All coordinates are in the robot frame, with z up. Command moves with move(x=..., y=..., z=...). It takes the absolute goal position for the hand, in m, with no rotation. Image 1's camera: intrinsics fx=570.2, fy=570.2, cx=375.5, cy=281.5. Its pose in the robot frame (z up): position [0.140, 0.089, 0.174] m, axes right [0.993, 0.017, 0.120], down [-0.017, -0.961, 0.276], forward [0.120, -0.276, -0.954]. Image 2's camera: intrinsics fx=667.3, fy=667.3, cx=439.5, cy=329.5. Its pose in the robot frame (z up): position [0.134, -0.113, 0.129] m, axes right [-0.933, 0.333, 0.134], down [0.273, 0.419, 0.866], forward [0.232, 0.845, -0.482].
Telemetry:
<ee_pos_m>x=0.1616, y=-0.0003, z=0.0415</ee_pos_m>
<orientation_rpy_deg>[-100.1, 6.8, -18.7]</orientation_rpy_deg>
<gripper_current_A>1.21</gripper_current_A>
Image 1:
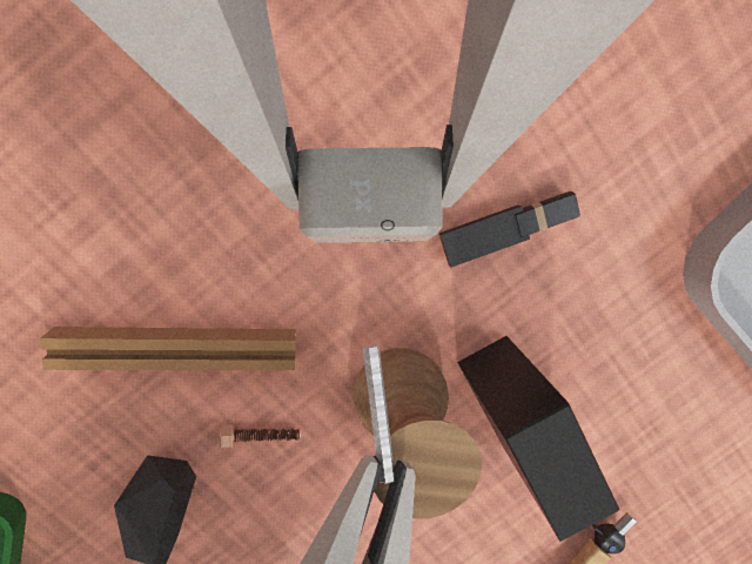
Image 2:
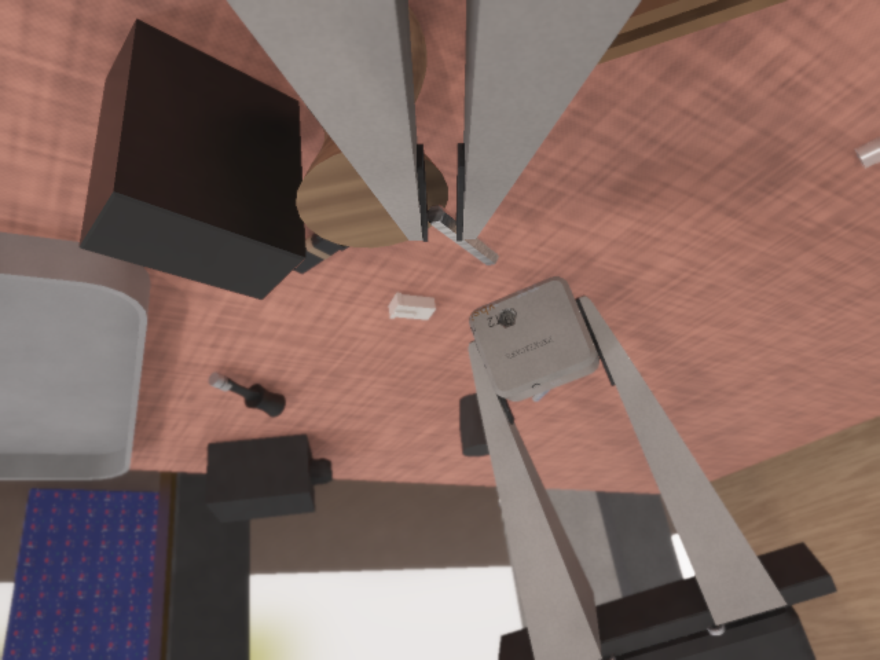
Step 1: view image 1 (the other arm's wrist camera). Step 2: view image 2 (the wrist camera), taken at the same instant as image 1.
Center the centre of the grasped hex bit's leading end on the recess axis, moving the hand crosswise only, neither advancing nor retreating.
move(x=0.1654, y=0.0023, z=0.0510)
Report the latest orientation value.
[-100.1, 6.8, -18.7]
